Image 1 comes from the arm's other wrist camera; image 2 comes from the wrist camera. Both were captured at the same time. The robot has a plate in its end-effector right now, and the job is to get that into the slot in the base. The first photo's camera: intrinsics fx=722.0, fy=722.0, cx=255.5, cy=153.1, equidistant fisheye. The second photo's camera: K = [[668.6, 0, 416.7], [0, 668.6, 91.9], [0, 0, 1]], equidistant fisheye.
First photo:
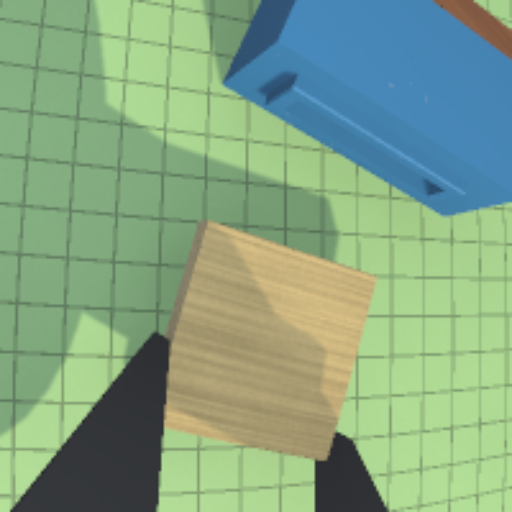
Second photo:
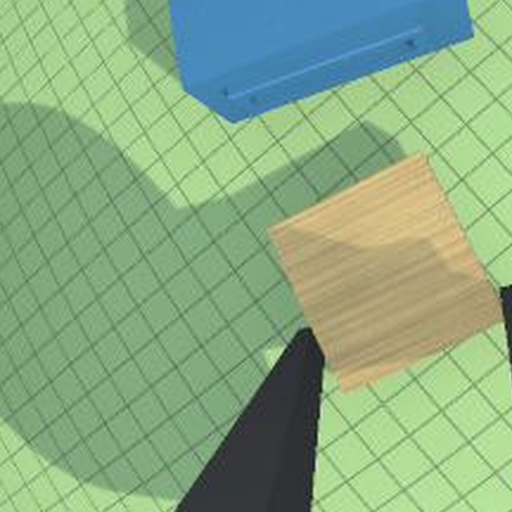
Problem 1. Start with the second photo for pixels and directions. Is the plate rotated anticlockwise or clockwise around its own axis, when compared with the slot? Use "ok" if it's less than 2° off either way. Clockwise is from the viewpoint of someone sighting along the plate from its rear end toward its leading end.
ok
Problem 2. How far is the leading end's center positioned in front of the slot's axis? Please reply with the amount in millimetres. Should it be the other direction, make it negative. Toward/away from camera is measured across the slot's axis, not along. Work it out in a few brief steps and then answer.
The second photo: leading end at (345, 191), slot at (331, 74)
The first photo: leading end at (291, 249), slot at (367, 151)
Let g be the gap along the axis, d the offset away from the second photo's camera, and s the offset to the right in the second photo
s ≈ -3.7 mm
In the second photo it looks 22.6 mm out along the axis: 0.91 g + 0.41 d + 0.01 s = 22.6
In the first photo it looks -6.9 mm across the axis (right is positive): -0.61 d + 0.79 s = -6.9
Solving: g = 21.9 mm, d = 6.5 mm
=> -6.5
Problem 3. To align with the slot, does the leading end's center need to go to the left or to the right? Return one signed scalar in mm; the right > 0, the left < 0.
3.7
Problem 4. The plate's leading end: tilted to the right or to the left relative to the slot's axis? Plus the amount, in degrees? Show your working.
Leading end at (345, 191)
30 mm back along its center line: (413, 330)
If it were straight, that would be at (388, 340)
The difference has a component of 26.0 px to the right
At about 5.33 px/mm, that's 26.0 / 5.33 = 4.9 mm
Its rear end leans asin(4.9 / 30) = 9° that way, so its leading end points to the left
=> Left, 9°
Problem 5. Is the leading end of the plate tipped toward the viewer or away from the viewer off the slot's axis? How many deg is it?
Toward, 4°
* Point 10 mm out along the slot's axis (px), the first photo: (350, 198)
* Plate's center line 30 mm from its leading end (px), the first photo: (245, 411)
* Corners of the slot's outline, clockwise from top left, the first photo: (283, 109), (298, 100), (445, 191), (427, 195)
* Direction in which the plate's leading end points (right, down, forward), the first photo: [0.27, -0.93, 0.24]
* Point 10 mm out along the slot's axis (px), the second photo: (344, 120)
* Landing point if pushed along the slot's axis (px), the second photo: (317, 92)
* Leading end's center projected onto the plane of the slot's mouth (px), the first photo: (330, 145)
